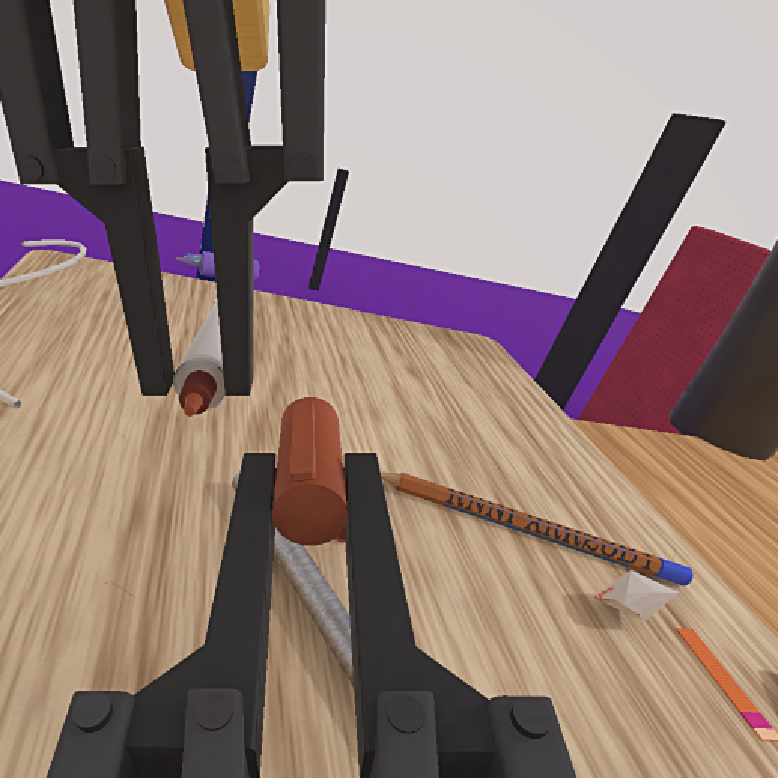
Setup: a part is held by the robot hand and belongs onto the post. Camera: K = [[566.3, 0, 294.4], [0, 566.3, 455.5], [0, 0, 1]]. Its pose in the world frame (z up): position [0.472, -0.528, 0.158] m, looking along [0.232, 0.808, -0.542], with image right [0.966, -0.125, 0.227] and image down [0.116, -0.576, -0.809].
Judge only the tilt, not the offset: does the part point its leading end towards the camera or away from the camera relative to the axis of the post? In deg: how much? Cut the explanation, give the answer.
0 degrees
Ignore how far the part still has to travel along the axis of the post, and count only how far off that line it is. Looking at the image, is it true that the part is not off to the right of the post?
No
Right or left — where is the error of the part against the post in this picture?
Right
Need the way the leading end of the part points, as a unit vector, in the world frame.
[0.17, 0.98, -0.07]
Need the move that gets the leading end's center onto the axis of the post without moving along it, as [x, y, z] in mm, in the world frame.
[-27.8, 4.4, -5.5]
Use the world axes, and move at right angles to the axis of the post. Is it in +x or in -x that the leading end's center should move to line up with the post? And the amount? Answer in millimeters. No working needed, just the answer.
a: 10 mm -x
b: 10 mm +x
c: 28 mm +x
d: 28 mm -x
d
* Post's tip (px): (189, 411)
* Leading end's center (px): (309, 422)
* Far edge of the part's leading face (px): (303, 447)
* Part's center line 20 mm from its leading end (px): (309, 466)
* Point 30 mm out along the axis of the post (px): (160, 478)
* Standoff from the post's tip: 3 mm
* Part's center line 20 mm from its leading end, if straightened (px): (309, 466)
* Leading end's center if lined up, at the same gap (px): (186, 417)
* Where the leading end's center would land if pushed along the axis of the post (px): (309, 417)
